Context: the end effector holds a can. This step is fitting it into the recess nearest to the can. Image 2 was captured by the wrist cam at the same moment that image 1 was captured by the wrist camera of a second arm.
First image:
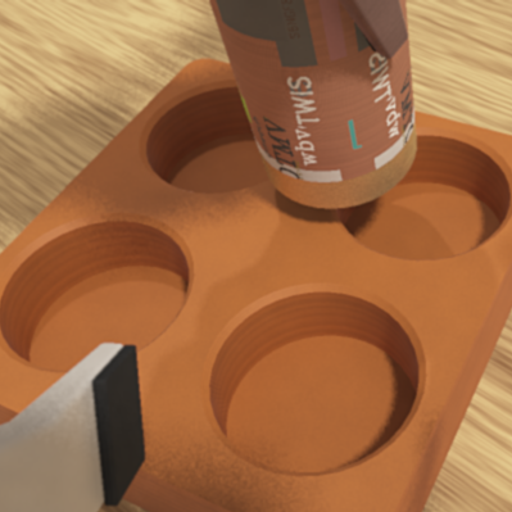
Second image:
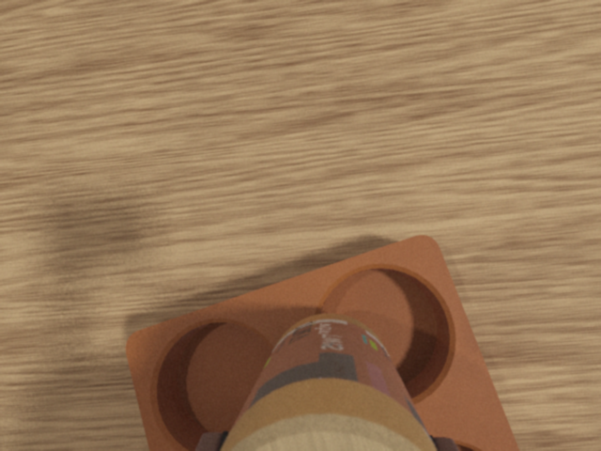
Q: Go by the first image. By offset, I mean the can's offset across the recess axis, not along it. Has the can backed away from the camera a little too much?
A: Yes
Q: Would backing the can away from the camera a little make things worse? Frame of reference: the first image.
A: Yes
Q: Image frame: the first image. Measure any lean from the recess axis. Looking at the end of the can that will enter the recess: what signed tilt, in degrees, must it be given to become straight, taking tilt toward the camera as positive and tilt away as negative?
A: 5.3°
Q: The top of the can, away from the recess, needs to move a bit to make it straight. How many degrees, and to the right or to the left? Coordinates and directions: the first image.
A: 3.2° to the right
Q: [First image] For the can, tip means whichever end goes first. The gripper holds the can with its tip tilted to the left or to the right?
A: The tip is tilted to the right.
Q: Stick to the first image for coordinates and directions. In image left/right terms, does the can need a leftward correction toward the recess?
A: No
